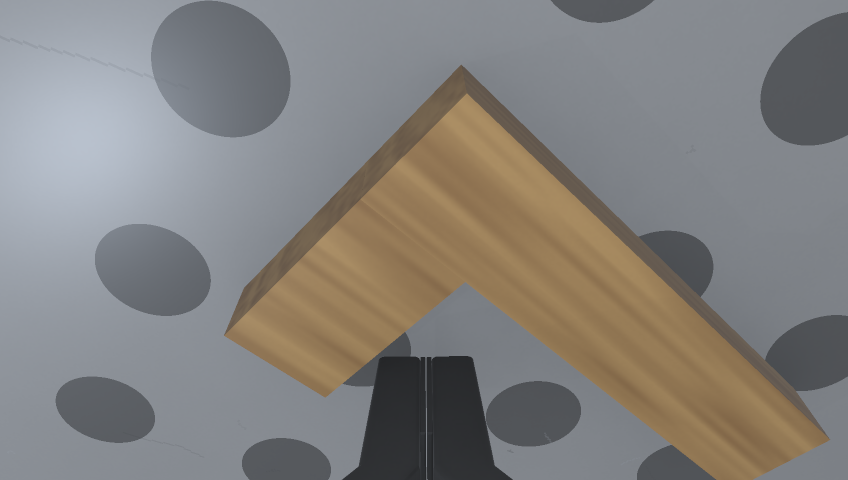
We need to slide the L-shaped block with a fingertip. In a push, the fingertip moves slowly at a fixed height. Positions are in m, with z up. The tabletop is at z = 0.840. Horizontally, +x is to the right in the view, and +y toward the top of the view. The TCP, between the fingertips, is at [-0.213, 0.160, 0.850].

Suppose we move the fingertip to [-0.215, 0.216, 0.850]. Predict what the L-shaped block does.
It slides, and turns clockwise by about 40° (seen from above).

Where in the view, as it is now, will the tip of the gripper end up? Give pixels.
[417, 167]

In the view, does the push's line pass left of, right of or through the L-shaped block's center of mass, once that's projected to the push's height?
Left of it

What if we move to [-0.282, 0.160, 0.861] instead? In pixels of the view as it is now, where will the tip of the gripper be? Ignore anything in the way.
[94, 435]

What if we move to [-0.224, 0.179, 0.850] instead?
[375, 329]

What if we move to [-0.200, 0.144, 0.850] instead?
[481, 441]
